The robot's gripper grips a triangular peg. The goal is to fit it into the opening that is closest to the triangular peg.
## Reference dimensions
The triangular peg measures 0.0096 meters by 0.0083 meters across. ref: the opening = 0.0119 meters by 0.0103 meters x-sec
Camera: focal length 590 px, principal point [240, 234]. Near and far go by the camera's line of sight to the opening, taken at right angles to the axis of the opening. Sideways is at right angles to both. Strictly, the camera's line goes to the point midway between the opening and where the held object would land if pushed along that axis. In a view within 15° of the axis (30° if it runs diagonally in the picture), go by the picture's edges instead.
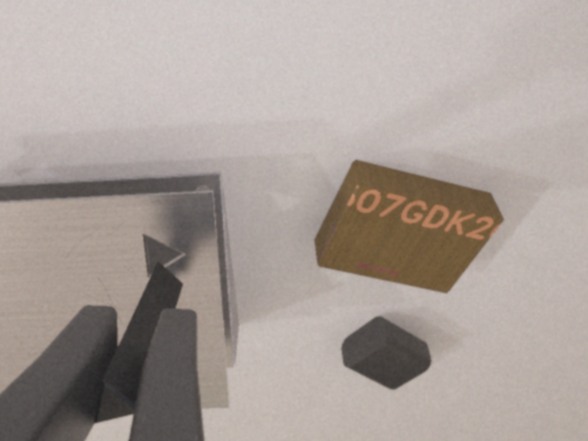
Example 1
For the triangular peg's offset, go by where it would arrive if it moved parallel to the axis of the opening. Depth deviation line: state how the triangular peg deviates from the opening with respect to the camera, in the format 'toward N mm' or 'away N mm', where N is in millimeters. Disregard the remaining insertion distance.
away 3.8 mm
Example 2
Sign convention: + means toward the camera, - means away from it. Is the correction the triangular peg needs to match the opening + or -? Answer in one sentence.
The correction is +.
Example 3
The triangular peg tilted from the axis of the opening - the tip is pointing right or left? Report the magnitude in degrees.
1° left
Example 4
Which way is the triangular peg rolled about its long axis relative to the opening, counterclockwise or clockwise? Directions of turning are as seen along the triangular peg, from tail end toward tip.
clockwise
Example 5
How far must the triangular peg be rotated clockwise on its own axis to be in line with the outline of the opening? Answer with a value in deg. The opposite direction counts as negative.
-17
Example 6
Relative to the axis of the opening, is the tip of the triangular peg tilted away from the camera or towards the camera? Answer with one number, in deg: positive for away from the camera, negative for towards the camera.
1
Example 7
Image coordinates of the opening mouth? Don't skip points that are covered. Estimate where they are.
[158, 255]
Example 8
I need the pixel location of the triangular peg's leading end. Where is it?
[164, 278]
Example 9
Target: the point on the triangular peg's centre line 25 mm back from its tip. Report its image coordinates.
[149, 316]
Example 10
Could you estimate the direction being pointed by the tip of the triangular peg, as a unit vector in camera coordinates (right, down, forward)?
[0.02, -0.29, 0.96]
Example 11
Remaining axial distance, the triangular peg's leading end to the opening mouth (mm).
4.2 mm
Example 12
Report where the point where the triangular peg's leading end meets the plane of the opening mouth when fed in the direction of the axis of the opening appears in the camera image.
[166, 272]
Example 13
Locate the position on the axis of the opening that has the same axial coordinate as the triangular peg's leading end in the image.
[156, 260]
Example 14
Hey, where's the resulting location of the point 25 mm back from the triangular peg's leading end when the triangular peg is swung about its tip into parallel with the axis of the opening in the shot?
[147, 316]
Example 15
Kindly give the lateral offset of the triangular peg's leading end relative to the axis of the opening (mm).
5.7
